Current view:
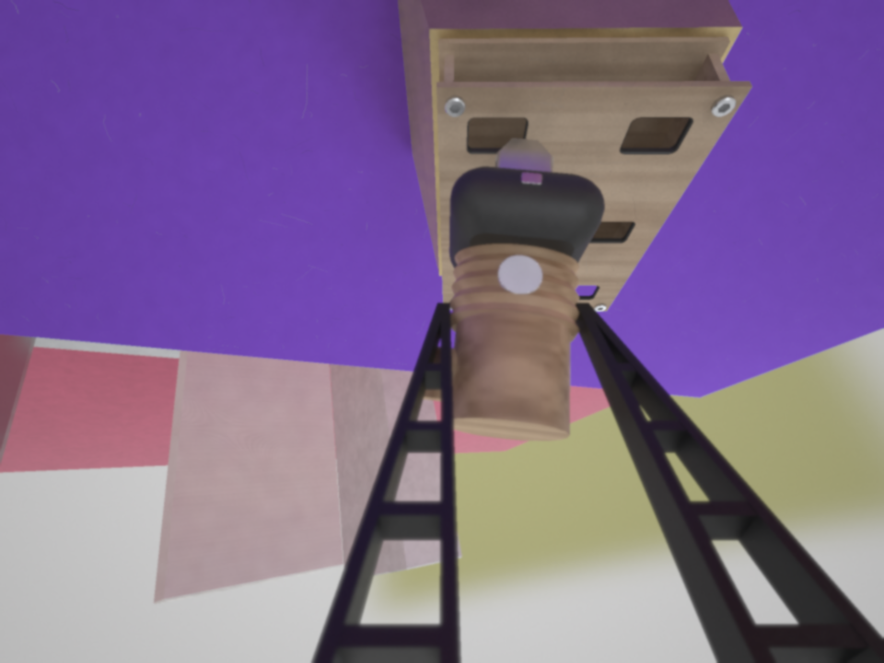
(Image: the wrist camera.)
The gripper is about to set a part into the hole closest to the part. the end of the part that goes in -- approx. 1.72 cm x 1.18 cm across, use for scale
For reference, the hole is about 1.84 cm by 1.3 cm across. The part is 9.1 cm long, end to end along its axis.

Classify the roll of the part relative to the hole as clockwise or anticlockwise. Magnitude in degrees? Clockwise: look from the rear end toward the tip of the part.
clockwise, 1.0°
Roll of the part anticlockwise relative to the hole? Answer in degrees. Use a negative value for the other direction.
-1.0
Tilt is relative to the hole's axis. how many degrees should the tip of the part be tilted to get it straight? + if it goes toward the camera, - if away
-4.5°
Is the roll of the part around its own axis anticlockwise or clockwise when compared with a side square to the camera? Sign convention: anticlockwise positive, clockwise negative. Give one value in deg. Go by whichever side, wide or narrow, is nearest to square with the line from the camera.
-6.9
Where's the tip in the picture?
[523, 146]
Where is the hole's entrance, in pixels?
[496, 136]
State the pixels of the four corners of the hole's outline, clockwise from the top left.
[469, 118], [527, 118], [521, 153], [467, 153]
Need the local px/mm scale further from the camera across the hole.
2.6
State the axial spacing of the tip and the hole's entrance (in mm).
5 mm
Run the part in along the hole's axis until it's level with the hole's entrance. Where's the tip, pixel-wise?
[522, 136]
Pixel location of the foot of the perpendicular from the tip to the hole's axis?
[497, 146]
